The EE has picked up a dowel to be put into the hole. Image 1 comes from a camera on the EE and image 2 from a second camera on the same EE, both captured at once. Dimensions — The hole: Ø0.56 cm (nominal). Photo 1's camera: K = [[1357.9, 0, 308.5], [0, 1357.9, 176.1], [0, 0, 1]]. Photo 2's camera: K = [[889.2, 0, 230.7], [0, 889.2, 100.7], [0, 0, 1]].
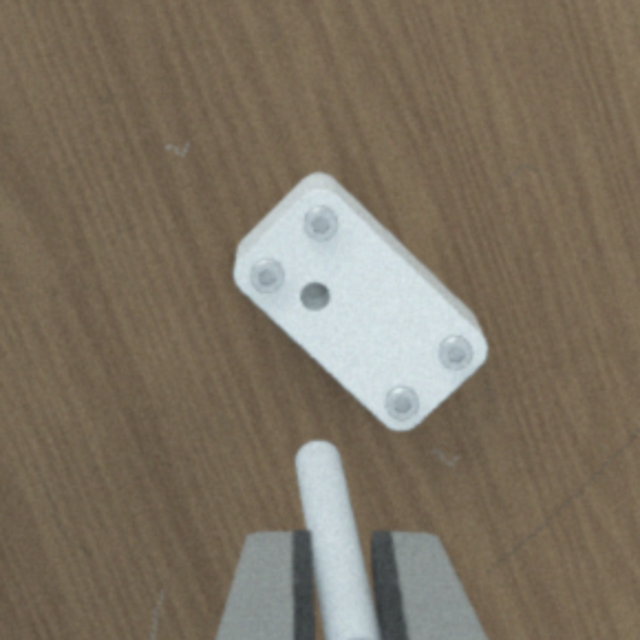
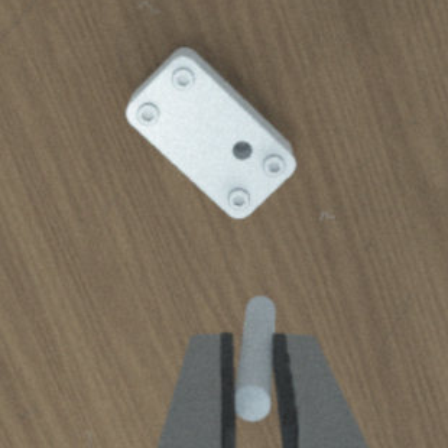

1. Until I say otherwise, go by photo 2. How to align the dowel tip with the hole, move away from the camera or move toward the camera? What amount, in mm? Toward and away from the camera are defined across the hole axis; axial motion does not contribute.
toward, 5.7 mm

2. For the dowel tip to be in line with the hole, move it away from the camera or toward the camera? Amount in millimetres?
toward, 5.7 mm

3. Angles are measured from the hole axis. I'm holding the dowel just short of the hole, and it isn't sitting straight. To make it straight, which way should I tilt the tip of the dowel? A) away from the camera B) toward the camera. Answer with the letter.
B

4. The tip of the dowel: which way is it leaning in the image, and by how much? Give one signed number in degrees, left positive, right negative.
-4°

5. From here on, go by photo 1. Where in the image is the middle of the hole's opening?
(315, 296)

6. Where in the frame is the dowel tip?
(317, 460)

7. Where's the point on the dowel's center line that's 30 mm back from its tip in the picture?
(348, 614)

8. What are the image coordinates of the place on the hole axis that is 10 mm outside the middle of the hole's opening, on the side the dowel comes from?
(316, 313)

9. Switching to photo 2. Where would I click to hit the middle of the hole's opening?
(242, 150)

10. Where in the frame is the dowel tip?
(260, 309)

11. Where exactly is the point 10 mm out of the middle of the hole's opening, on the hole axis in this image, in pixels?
(243, 161)

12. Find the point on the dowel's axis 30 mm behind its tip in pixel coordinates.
(254, 381)

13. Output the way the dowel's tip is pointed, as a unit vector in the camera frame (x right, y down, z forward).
[0.07, -0.13, 0.99]

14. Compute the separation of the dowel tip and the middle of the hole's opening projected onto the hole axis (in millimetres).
83.3 mm

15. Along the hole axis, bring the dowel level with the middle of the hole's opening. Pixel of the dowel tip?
(246, 169)

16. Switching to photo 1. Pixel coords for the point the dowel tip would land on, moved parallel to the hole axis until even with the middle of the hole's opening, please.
(308, 267)

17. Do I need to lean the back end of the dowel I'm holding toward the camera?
Yes.

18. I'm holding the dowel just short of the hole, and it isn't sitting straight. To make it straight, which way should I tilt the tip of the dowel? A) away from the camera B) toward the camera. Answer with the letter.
A

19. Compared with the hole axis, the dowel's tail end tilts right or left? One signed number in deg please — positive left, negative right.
-4
